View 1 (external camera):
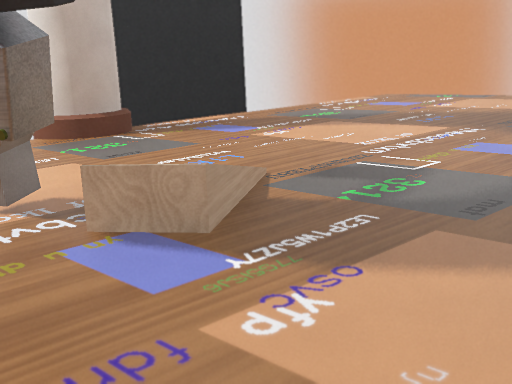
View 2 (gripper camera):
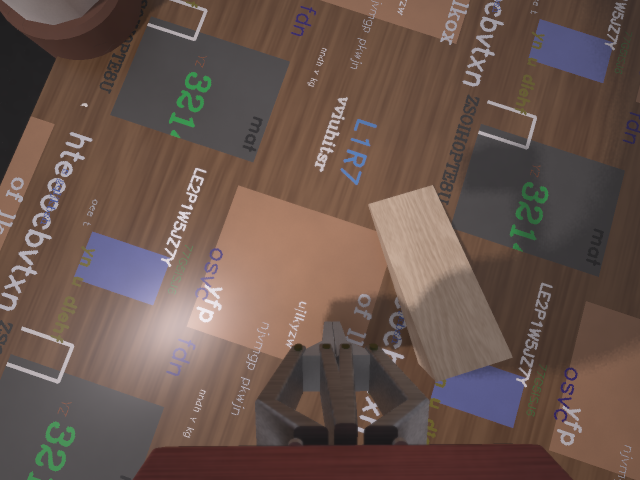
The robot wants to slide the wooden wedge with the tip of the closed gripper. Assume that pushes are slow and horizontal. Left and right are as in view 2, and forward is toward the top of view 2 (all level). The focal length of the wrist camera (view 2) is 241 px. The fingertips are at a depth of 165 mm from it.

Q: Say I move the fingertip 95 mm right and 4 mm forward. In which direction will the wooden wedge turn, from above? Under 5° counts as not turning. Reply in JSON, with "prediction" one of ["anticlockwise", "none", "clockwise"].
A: {"prediction": "anticlockwise"}

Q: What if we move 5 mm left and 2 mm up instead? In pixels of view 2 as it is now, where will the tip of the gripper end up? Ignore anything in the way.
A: (325, 337)
